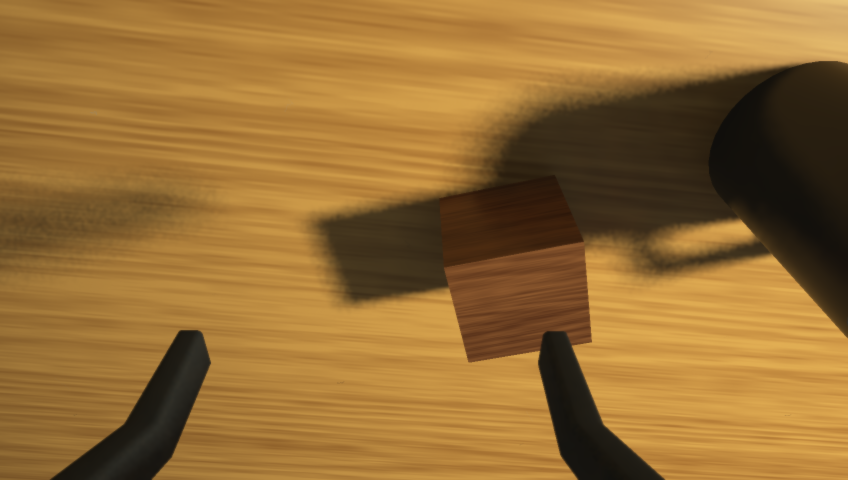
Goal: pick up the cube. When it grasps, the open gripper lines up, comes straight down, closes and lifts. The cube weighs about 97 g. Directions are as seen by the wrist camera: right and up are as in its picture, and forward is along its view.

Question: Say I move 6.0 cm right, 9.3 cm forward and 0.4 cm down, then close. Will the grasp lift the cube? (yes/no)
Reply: yes

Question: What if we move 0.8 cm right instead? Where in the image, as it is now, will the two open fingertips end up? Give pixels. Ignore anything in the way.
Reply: (237, 348) and (570, 349)

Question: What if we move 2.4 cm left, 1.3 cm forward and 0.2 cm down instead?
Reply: (141, 345) and (449, 346)

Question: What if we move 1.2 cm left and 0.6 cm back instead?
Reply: (150, 353) and (498, 353)

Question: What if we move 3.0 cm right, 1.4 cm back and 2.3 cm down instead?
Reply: (305, 452) and (670, 451)
